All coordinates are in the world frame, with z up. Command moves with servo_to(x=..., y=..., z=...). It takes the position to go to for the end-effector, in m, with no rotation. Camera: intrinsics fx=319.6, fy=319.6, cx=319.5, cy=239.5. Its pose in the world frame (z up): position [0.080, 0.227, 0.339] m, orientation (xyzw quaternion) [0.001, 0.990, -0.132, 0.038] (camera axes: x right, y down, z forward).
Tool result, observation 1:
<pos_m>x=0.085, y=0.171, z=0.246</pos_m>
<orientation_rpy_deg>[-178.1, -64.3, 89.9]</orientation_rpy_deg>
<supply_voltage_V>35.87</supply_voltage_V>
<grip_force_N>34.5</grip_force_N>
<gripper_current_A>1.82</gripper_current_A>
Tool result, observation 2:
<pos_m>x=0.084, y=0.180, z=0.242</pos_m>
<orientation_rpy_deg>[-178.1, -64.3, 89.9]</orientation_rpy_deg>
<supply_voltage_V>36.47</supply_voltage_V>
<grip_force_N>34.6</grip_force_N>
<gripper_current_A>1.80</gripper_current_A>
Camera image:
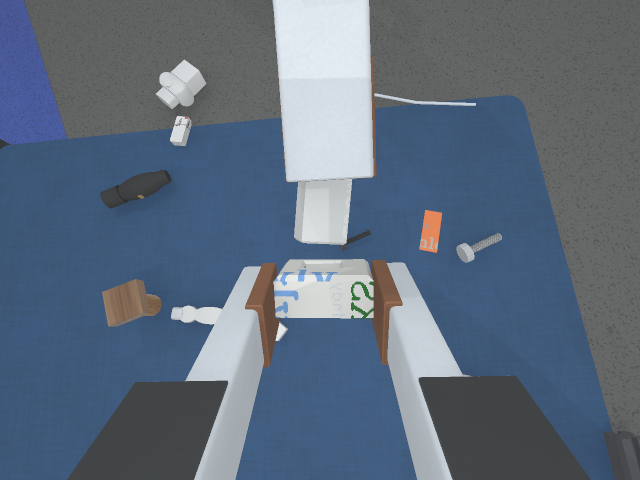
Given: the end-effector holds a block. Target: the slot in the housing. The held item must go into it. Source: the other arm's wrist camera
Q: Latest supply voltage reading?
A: 36.47 V
